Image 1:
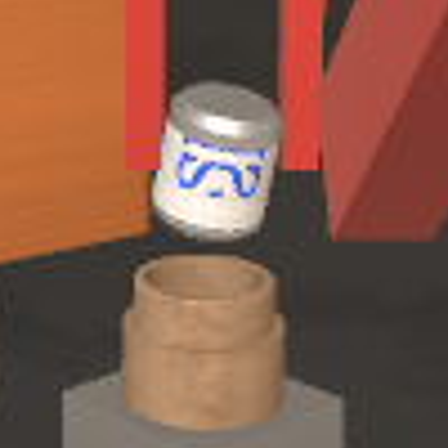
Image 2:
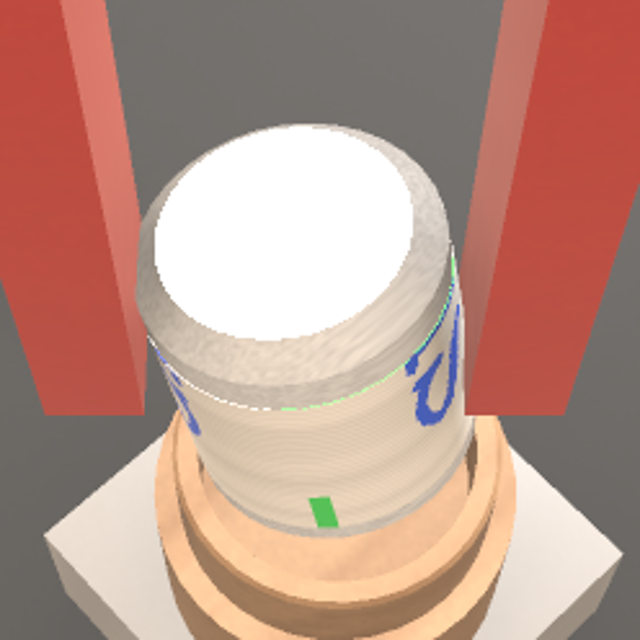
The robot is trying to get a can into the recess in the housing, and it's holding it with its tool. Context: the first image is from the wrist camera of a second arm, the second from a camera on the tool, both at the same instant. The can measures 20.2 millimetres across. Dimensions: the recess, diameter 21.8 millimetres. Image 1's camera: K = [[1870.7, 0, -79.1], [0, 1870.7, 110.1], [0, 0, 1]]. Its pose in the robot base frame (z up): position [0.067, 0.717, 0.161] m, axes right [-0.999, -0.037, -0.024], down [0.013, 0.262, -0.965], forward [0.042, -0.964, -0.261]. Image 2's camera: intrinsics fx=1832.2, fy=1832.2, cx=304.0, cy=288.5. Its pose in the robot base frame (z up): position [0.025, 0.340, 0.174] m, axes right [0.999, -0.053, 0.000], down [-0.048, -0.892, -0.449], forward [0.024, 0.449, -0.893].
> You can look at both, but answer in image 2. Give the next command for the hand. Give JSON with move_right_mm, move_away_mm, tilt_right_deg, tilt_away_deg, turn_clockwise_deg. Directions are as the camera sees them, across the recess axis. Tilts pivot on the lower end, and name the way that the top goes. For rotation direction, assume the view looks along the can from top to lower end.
{"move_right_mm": -0.1, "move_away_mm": 2.4, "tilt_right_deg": 10, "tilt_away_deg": -8, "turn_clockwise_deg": 0}
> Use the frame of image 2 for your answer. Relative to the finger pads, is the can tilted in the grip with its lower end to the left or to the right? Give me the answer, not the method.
right
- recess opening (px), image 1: x=204, y=277
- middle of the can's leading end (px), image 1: x=204, y=220
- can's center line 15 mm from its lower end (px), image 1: x=219, y=146
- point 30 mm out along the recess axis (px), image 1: x=206, y=119
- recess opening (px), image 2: x=337, y=446
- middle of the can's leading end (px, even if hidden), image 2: x=339, y=425
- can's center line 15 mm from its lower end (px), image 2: x=306, y=309
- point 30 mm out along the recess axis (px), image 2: x=344, y=270
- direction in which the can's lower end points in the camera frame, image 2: [0.16, 0.57, 0.81]
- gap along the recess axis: 10.2 mm
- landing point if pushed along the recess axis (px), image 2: x=337, y=475
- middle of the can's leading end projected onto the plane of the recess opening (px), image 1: x=203, y=272
